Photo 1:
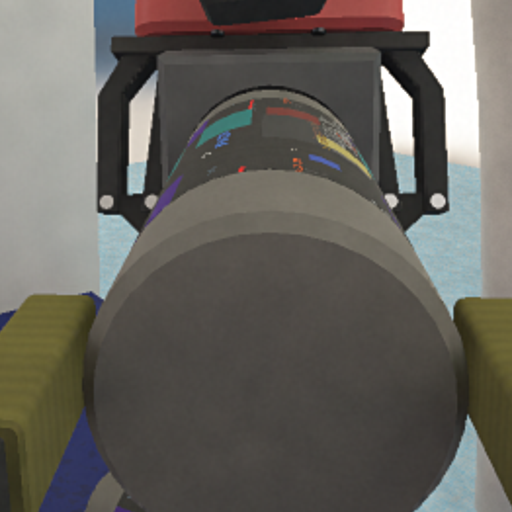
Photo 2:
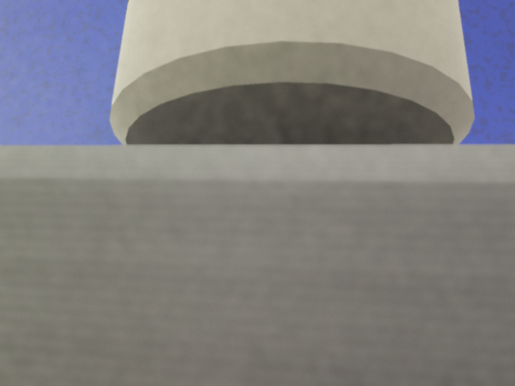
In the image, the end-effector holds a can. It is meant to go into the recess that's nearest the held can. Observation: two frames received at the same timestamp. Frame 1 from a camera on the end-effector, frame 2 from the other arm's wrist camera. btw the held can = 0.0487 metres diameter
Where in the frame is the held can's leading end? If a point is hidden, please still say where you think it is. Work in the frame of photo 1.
(270, 176)

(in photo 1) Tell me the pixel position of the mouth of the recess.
(270, 170)

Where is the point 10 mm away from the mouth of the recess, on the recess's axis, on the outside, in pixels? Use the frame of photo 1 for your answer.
(270, 180)

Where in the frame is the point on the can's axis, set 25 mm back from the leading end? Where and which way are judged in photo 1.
(270, 204)

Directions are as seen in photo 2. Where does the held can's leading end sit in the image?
(281, 167)

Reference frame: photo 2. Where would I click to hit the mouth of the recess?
(280, 222)

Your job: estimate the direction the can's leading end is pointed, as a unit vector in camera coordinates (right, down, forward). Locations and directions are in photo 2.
[-0.03, 0.98, -0.21]

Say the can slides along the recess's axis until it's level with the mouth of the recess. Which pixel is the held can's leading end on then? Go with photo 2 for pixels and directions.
(280, 221)

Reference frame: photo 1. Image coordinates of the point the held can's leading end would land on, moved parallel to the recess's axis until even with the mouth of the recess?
(269, 168)

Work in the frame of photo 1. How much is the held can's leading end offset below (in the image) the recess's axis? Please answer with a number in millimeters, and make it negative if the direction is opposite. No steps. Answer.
-1

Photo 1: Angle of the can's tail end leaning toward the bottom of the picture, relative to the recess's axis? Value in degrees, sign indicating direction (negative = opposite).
0
